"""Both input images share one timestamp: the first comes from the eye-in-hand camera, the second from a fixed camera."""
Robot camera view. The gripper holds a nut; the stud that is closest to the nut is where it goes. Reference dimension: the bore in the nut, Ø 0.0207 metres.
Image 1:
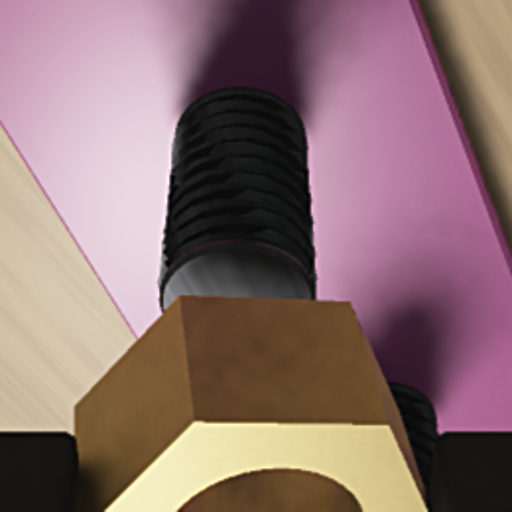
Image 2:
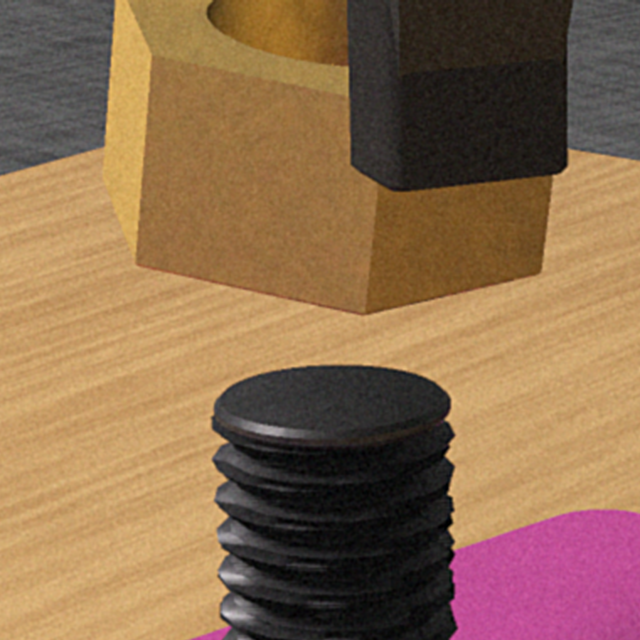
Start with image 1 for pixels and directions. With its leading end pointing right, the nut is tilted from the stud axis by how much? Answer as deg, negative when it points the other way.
-8
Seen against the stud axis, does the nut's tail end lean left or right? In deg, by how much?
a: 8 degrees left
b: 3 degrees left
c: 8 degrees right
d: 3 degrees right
c
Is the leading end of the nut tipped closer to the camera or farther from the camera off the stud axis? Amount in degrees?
4 degrees farther
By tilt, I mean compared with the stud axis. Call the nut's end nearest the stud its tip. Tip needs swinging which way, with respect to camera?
Toward the camera.
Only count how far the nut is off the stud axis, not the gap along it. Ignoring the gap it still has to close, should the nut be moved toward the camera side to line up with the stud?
Yes
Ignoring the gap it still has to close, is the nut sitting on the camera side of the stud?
No
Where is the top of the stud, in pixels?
[237, 303]
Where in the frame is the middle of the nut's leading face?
[240, 407]
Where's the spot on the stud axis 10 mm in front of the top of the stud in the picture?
[236, 370]
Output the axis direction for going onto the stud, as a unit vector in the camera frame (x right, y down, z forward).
[0.00, -0.52, 0.86]
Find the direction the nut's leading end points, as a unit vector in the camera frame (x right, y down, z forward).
[-0.14, -0.45, 0.88]
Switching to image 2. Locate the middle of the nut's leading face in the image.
[319, 228]
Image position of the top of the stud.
[332, 396]
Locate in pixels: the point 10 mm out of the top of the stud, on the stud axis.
[329, 277]
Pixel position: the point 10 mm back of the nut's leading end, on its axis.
[331, 109]
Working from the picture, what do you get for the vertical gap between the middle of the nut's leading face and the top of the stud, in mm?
14.3
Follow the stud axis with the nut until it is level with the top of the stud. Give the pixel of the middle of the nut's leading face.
[323, 399]
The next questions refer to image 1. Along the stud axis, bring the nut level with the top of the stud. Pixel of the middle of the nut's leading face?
[242, 309]
